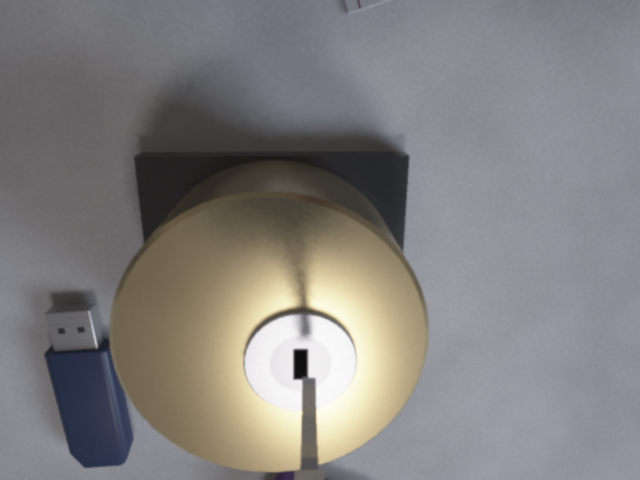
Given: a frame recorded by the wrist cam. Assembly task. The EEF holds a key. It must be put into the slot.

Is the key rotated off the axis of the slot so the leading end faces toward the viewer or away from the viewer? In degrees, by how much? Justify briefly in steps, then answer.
If it were straight, the key would be seen about 35° from end-on
It's seen about 32° from end-on
Its tail end leans 35 - 32 = 3° toward the viewer, so its leading end points away from the viewer
Answer: Away, 3 degrees
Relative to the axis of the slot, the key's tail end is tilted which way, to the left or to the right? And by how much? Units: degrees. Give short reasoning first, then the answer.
Leading end at [309, 382]
20 mm back along its center line: [309, 454]
If it were straight, that would be at [313, 460]
The difference has a component of 3.8 px to the left
At about 6.66 px/mm, that's 3.8 / 6.66 = 0.6 mm
Its tail end leans asin(0.6 / 20) = 2° that way, so its leading end points to the right
Answer: Left, 2 degrees
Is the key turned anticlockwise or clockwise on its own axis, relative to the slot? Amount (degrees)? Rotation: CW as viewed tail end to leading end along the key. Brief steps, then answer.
Across its leading end, its midline runs from [302, 382] to [315, 382]
Matched to the slot, that would run from [302, 382] to [315, 382]
So it's rolled about 0°
Answer: 0 degrees
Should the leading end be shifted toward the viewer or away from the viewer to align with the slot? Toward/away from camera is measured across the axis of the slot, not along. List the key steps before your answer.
Leading end at [309, 382], slot at [300, 364]
Gap along the axis ≈ 8.6 mm
Pushed straight in, it lands at [307, 357]
Its miss has a component of 6.6 px toward the viewer
Scale that way ≈ 4.23 px/mm
Offset = 6.6 / 4.23 = 1.6 mm
Answer: Away
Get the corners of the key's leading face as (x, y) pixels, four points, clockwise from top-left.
[302, 377], [315, 377], [315, 387], [302, 387]
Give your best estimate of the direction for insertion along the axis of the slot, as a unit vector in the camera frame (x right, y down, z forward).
[-0.05, -0.33, 0.94]
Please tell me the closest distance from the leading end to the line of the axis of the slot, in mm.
2.1 mm
